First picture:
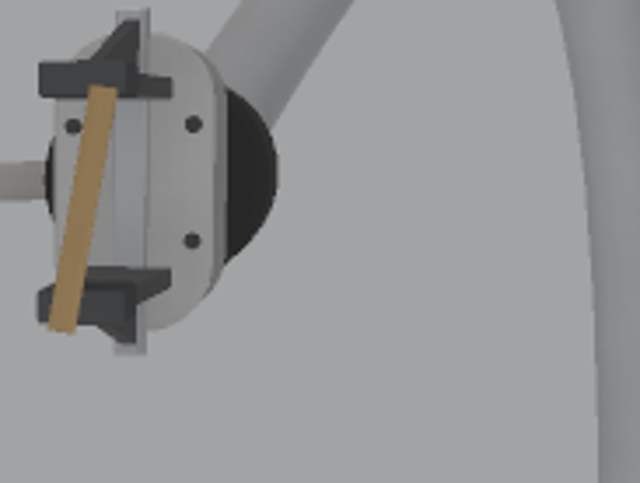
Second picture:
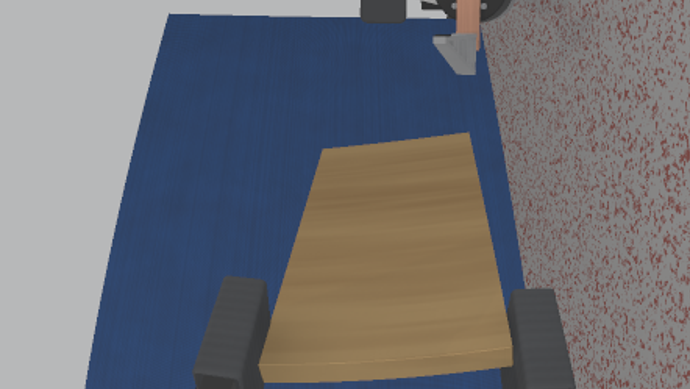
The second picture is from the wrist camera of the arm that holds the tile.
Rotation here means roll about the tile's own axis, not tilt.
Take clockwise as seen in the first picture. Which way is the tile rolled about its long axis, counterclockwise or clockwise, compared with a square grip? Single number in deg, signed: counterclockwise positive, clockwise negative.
-10
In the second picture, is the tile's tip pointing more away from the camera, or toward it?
away
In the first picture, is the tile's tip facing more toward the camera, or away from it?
toward
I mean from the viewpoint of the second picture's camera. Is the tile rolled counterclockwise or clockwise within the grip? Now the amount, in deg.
10° counterclockwise
